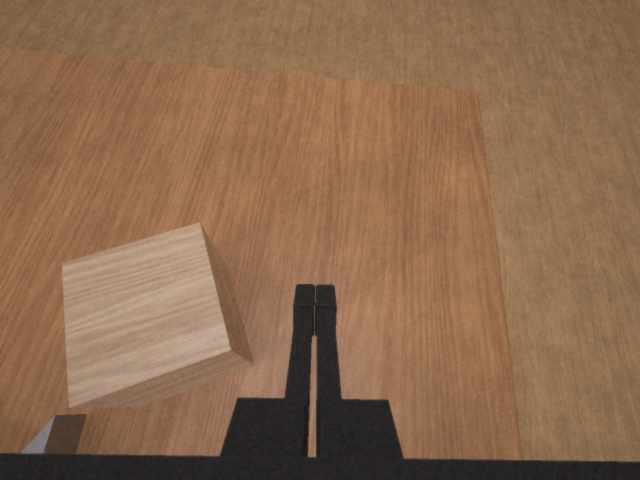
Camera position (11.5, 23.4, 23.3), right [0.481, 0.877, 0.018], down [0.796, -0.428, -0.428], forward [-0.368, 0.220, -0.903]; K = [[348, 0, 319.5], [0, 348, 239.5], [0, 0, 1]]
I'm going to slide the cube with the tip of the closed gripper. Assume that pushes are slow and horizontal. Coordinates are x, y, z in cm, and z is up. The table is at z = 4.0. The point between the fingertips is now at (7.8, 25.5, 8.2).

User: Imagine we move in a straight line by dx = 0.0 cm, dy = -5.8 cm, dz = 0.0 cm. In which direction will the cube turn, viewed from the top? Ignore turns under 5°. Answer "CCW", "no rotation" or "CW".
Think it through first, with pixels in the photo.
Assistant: The push goes from (315, 299) to (189, 365).
In the photo, it goes mostly left.
The center of mass is at (169, 320). Projected to the push's height, it's at (158, 313).
The push's line passes below the center of mass.
Pushing left, below the center of mass, turns it clockwise.
Answer: CW

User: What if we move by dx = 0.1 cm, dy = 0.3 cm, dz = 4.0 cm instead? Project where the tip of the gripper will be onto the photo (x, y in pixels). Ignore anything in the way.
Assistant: (324, 264)

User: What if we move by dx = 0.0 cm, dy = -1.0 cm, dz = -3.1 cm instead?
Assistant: (298, 324)

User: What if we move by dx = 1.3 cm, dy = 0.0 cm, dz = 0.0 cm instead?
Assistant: (330, 325)

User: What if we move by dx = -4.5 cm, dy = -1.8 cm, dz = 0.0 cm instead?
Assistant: (236, 235)

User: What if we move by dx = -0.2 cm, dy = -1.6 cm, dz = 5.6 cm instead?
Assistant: (264, 265)

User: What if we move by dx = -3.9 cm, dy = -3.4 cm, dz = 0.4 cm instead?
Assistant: (208, 258)

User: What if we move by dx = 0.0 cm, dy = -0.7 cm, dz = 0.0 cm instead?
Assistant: (301, 306)
